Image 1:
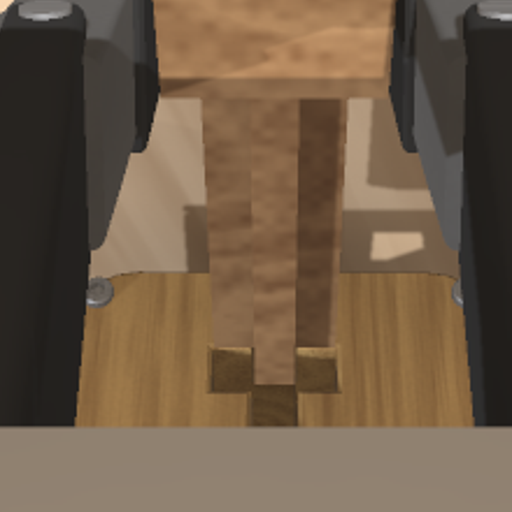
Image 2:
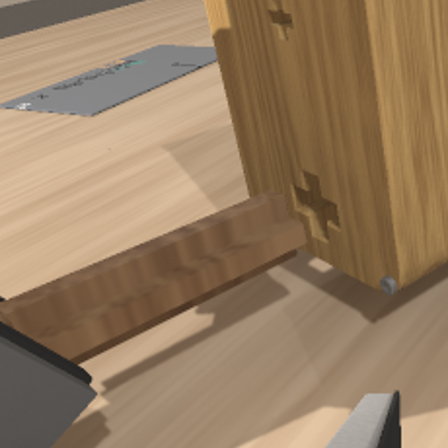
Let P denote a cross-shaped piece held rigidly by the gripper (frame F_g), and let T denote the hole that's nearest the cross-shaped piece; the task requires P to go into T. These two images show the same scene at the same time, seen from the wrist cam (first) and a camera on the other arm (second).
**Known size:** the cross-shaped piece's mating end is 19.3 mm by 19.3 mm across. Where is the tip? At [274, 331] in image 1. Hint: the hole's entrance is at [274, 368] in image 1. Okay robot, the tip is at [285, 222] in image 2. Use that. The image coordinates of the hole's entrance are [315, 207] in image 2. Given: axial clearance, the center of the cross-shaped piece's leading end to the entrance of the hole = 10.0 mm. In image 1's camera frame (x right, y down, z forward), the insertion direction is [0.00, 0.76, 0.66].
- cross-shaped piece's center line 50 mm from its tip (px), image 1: [274, 127]
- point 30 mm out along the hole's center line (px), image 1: [274, 261]
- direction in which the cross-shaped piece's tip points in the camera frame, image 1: [0.00, 0.76, 0.65]
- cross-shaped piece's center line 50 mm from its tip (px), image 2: [105, 305]
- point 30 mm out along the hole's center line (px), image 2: [220, 250]
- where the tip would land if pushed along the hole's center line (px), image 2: [315, 208]
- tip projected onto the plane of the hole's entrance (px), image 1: [274, 365]
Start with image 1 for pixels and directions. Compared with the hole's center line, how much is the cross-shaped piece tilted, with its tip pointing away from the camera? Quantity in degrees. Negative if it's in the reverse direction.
0
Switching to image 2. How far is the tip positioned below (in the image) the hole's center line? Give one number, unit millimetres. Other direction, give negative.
0.5
